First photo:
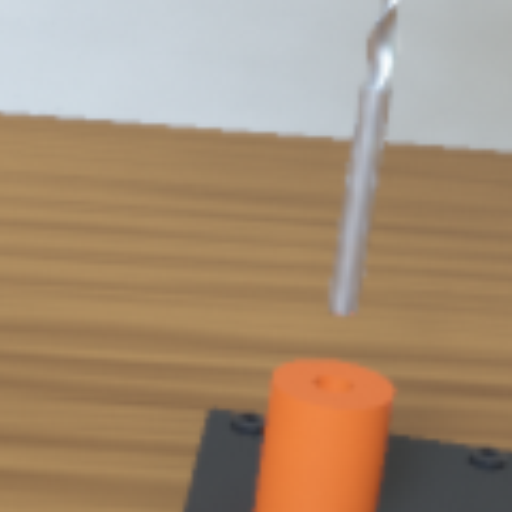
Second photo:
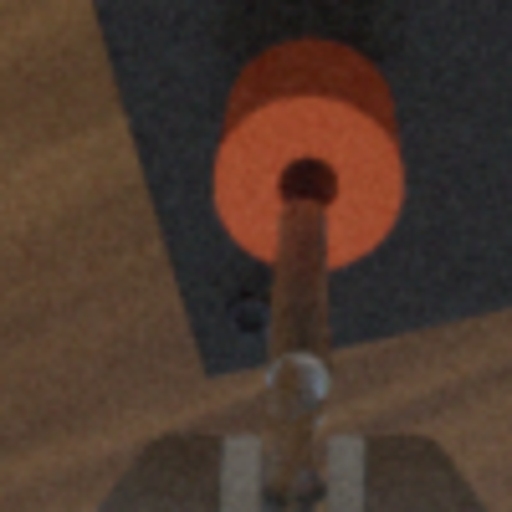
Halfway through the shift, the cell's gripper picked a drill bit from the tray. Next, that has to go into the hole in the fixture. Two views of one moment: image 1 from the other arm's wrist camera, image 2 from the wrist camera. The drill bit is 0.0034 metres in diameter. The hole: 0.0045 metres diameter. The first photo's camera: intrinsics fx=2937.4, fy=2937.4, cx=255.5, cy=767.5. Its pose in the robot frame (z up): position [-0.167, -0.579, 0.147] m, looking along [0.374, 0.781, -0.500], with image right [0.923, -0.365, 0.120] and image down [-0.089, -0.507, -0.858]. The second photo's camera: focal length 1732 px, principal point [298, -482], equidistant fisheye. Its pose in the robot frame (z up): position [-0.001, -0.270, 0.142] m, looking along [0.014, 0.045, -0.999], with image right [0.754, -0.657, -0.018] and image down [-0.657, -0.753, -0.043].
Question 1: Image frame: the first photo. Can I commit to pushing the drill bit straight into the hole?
Yes. It's lined up and straight, so guide it straight in.
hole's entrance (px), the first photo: [333, 384]
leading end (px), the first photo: [342, 311]
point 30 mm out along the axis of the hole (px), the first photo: [370, 126]
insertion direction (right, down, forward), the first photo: [-0.12, 0.86, 0.50]
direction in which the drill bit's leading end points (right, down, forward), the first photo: [-0.13, 0.86, 0.50]
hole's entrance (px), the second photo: [308, 185]
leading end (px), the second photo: [302, 220]
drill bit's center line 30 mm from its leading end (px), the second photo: [297, 415]
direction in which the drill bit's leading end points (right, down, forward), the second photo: [0.01, 0.04, 1.00]
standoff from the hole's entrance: 8.5 mm
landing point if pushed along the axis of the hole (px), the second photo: [304, 180]
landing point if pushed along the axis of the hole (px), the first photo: [332, 382]
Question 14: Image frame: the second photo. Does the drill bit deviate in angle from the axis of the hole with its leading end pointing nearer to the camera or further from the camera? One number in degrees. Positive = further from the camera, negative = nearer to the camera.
0.0
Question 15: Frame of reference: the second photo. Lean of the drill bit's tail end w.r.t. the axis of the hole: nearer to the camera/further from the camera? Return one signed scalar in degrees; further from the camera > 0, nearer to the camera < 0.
0.0
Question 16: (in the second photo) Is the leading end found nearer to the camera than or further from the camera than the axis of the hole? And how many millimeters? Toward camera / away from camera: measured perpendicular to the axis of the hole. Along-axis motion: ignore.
nearer, 0.4 mm
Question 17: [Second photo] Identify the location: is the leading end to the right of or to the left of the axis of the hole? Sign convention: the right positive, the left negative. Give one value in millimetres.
-0.3
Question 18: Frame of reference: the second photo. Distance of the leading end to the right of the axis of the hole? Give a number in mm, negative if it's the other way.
-0.3
